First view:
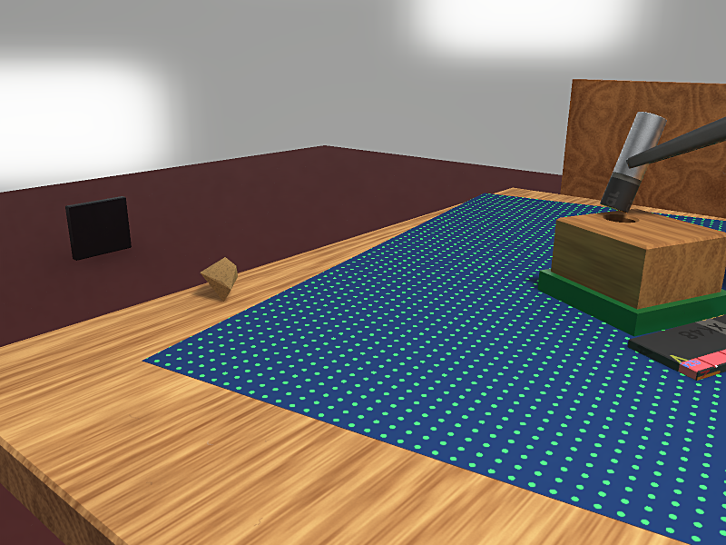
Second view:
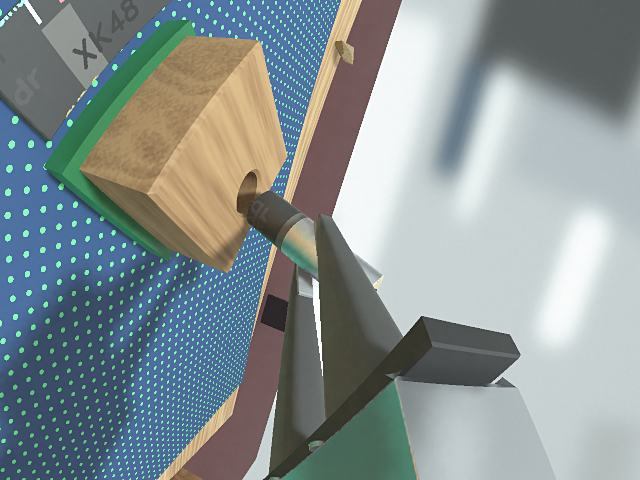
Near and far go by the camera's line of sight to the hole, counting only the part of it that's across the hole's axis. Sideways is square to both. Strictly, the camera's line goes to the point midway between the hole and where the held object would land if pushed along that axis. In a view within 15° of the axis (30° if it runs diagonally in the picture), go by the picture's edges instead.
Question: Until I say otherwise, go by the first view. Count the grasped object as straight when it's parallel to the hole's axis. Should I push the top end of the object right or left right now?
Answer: Left

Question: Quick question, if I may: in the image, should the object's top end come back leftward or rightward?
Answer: It should come back 14° leftward.

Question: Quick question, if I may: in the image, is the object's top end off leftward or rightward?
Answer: It is off 14° rightward.

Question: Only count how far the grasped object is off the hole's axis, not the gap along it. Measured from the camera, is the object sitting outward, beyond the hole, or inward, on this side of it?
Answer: Outward

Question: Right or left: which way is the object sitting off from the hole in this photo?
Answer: left

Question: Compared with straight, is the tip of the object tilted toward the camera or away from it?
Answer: The tip is tilted 14° toward the camera.

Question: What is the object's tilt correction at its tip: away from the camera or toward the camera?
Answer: The tip needs 14° away from the camera.
